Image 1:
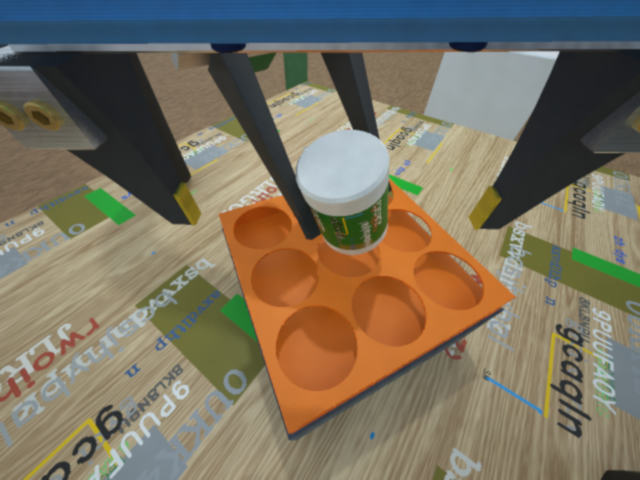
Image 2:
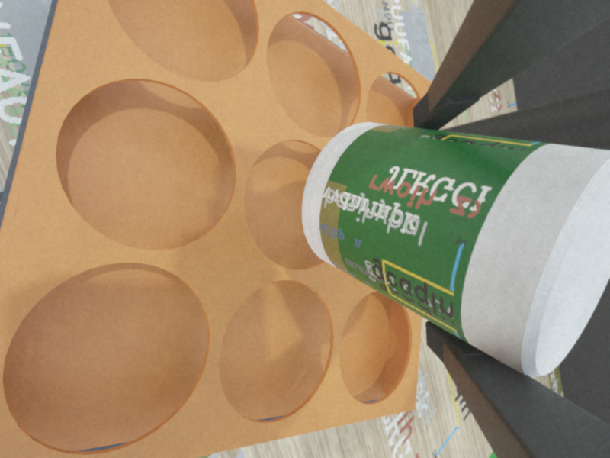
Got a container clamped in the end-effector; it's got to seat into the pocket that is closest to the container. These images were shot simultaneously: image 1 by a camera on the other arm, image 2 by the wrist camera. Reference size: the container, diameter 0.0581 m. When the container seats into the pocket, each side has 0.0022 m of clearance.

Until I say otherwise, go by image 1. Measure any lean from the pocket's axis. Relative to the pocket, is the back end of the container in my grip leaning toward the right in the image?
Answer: No
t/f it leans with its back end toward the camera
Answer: true
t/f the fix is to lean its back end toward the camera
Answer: false
